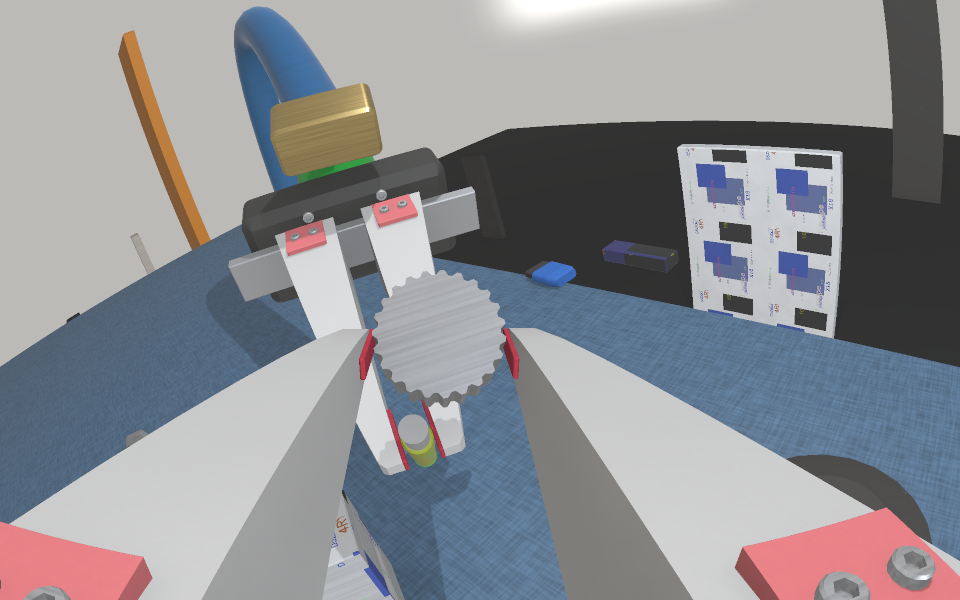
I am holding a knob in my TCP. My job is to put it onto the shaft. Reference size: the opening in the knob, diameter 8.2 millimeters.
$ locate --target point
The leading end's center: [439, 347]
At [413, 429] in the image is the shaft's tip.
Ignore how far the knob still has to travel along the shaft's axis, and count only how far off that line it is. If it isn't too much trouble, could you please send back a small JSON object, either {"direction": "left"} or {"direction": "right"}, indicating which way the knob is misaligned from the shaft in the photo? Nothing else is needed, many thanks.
{"direction": "right"}
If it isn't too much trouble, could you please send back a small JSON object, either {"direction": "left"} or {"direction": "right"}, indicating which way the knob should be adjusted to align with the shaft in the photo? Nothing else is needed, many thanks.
{"direction": "left"}
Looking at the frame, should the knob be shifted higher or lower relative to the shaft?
Lower
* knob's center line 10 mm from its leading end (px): [439, 336]
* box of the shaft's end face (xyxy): [397, 414, 428, 444]
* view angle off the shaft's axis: 7°
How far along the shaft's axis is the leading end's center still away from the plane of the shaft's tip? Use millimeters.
Hard to tell when looking along the axis: roughly 0 to 8 mm. A look from the side would settle it.
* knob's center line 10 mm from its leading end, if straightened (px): [439, 336]
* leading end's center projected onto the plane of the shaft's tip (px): [439, 347]
